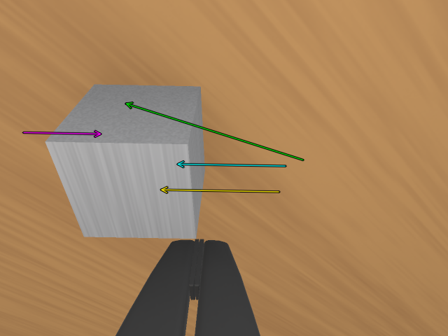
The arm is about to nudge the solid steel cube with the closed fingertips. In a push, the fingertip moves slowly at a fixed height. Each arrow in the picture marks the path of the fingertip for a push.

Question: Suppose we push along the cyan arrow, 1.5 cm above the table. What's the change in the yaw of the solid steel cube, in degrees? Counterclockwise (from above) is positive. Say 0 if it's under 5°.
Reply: 0
